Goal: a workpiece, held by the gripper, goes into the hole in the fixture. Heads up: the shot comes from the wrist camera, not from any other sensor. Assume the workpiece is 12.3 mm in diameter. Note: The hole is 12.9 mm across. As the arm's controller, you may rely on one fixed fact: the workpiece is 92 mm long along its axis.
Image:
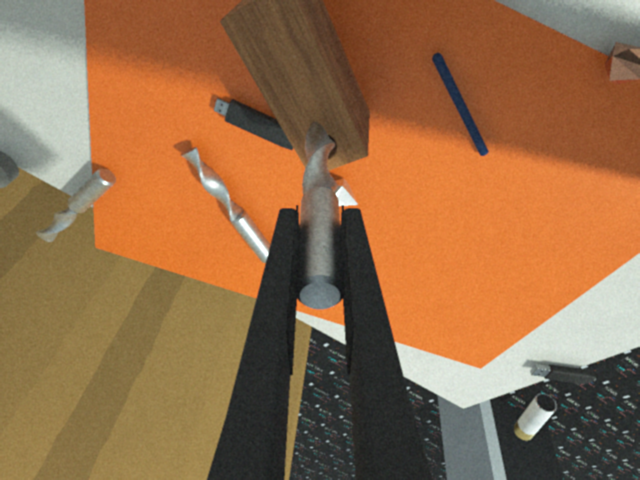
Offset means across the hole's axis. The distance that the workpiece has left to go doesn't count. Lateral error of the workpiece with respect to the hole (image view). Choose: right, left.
Left
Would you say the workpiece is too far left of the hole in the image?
Yes
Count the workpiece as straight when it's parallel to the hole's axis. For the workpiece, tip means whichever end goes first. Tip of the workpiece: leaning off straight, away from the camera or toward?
Away
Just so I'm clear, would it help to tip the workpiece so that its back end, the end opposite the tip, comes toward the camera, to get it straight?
No
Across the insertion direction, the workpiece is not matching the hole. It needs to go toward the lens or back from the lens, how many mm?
Back from the lens, 7.2 mm.
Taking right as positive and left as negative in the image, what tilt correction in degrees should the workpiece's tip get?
5.6°
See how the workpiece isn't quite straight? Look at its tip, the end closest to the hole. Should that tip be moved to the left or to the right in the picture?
Right
